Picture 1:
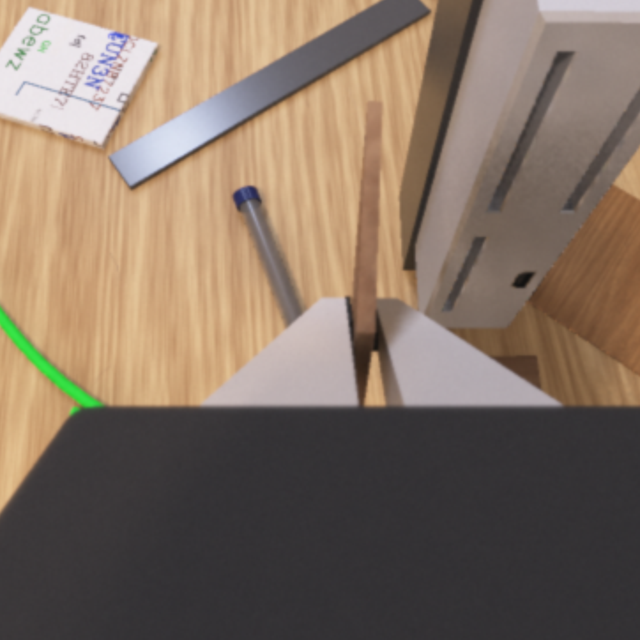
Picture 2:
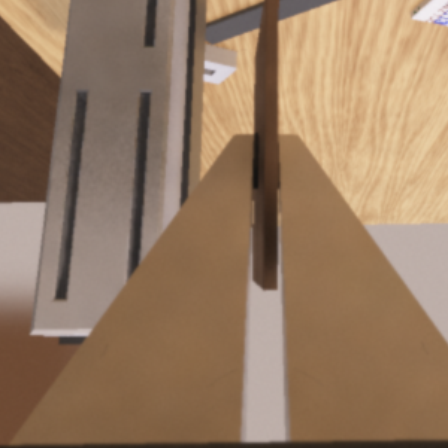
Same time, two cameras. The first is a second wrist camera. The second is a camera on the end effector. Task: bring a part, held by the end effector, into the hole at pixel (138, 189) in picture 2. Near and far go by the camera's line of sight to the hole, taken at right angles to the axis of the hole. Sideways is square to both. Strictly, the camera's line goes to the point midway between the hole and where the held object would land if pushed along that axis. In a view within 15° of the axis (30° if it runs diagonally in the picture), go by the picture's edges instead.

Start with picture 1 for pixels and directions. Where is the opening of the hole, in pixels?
x=524, y=146
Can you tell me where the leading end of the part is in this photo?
x=365, y=200
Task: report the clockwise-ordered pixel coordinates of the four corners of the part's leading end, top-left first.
x=367, y=100, x=382, y=100, x=364, y=273, x=353, y=272
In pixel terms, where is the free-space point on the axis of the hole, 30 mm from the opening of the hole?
x=539, y=260
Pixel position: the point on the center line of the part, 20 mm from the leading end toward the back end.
x=362, y=272
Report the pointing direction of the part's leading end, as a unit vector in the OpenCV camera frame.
[0.07, -0.84, 0.54]
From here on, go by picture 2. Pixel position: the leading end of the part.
x=258, y=165
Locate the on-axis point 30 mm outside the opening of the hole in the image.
x=116, y=162
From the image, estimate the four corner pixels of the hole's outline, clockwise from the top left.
x=140, y=91, x=150, y=91, x=136, y=298, x=124, y=298
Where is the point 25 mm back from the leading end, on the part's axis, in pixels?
x=263, y=152
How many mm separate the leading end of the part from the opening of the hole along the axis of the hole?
13 mm
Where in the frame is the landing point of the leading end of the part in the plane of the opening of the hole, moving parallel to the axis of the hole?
x=258, y=176
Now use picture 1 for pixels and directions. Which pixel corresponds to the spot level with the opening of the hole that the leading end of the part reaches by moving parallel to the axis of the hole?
x=364, y=155
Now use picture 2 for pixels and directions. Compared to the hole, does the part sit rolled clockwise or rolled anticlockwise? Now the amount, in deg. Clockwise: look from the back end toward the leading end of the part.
0°
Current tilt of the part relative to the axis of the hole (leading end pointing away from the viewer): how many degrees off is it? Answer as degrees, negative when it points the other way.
9
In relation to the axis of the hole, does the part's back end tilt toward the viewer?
Yes
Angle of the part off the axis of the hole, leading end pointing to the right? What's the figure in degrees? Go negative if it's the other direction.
0
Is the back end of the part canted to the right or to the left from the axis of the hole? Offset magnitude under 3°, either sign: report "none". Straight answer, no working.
none
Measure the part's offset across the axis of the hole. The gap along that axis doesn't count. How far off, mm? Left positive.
-37 mm
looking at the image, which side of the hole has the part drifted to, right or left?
right
